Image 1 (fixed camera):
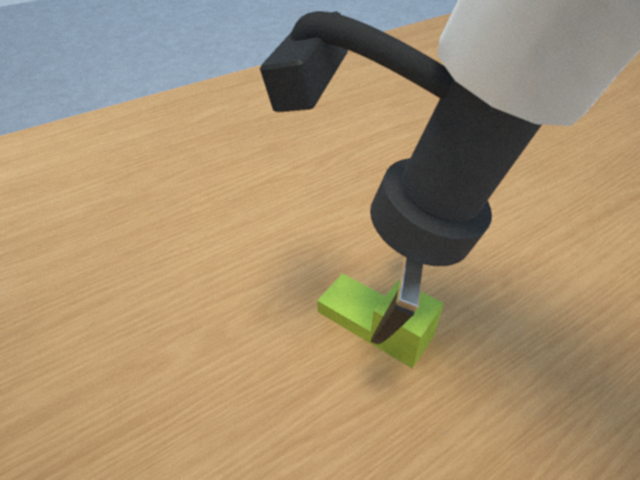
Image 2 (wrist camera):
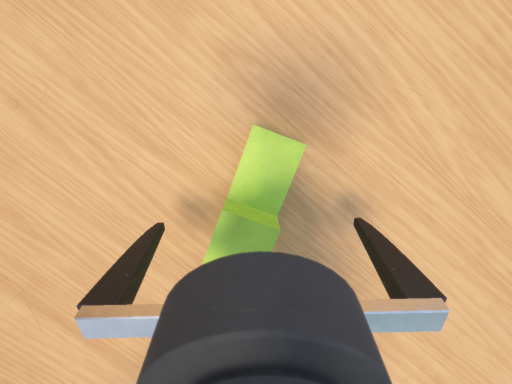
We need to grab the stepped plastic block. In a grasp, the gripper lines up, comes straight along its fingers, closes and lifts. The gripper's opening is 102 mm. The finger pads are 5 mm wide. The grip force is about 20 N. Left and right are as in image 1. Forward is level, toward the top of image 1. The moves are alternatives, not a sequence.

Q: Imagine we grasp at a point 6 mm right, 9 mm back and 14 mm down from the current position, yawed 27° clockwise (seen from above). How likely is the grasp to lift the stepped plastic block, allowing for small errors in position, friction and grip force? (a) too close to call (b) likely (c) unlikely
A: b

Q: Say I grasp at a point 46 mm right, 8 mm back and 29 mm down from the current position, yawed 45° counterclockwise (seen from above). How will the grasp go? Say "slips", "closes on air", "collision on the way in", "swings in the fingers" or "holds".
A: closes on air

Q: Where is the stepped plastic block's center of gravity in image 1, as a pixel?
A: (387, 317)

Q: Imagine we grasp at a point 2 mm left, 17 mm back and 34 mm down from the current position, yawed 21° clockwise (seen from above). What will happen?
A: It's held firmly, and lifts cleanly.

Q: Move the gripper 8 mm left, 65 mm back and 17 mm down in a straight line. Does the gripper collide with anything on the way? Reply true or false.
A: true

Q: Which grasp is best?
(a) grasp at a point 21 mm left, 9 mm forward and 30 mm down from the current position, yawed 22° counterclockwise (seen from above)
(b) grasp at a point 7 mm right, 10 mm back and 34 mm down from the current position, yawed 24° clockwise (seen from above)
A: (b)

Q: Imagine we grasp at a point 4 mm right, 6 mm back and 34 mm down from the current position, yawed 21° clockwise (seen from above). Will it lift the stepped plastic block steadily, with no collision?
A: Yes

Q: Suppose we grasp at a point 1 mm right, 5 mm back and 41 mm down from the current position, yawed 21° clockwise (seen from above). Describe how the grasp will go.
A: It's held firmly, and lifts cleanly.

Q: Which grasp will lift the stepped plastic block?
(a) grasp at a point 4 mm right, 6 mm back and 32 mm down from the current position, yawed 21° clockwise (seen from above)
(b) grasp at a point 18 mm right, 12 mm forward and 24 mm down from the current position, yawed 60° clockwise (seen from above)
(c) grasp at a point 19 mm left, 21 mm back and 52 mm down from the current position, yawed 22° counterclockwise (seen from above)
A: (a)
